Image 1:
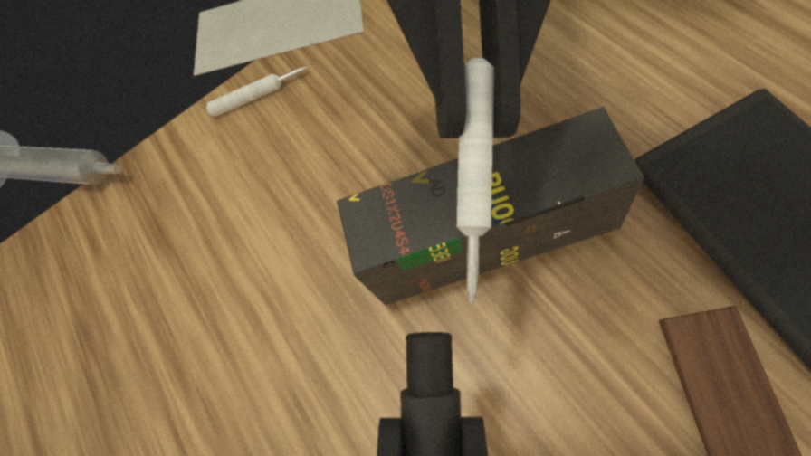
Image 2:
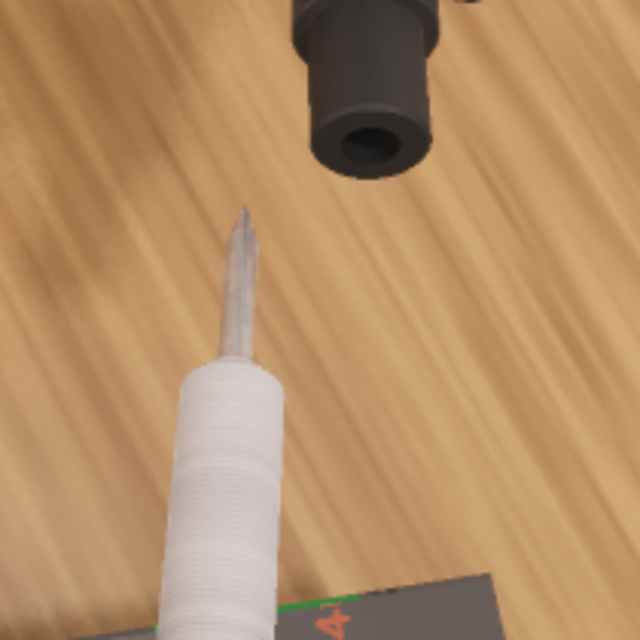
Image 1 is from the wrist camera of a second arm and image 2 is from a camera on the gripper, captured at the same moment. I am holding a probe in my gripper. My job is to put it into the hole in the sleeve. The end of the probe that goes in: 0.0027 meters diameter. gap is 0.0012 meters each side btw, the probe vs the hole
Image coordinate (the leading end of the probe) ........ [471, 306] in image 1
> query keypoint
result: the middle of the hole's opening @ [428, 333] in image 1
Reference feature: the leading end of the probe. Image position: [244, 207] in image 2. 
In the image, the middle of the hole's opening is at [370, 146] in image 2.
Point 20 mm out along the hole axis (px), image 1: [426, 245]
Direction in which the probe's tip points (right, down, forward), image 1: [-0.03, 1.00, -0.04]
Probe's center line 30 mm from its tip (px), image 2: [222, 531]
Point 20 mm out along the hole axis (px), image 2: [380, 351]
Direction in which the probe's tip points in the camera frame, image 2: [0.10, -0.69, 0.72]
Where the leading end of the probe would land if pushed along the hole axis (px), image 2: [245, 151]
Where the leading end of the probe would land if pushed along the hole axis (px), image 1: [472, 331]
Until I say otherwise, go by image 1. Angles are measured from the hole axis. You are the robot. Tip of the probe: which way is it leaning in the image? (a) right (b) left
b
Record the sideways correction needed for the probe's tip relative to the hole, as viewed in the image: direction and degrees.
Right, 3°
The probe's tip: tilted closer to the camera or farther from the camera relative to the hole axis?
Farther
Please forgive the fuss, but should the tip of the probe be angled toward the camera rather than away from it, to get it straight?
Yes
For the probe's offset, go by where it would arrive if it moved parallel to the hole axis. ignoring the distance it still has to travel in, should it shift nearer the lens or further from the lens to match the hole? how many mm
nearer the lens, 3.5 mm
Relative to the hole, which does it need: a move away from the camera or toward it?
toward
